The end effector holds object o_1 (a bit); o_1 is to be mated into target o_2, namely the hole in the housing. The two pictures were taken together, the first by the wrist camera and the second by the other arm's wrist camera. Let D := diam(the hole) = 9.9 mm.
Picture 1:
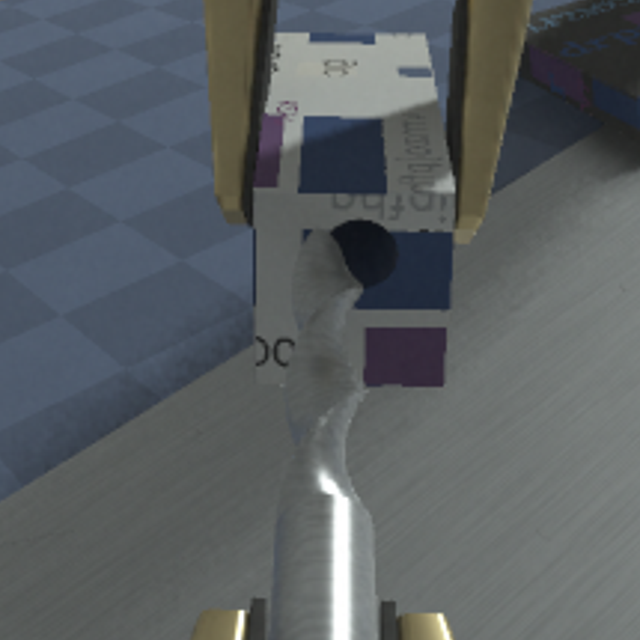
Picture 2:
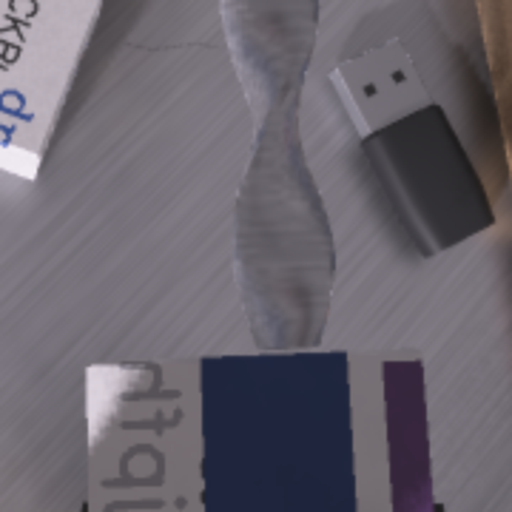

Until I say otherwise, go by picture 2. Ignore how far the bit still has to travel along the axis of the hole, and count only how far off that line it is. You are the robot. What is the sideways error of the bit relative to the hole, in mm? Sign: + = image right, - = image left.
+4.1 mm
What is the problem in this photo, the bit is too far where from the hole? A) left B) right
B
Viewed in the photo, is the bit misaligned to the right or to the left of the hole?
Right
